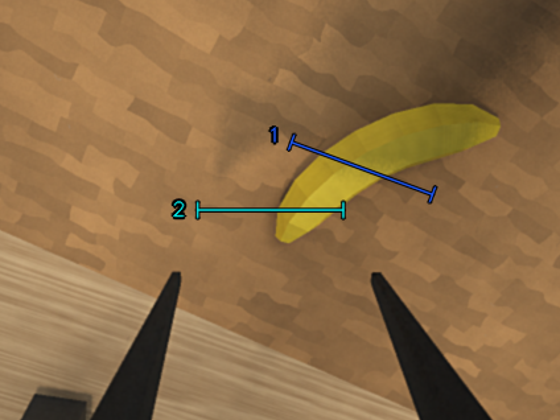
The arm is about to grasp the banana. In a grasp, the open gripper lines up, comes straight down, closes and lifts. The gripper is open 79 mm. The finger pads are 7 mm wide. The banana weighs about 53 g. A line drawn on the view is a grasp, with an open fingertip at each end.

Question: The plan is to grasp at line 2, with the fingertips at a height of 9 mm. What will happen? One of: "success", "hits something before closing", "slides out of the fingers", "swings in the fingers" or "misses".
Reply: slides out of the fingers
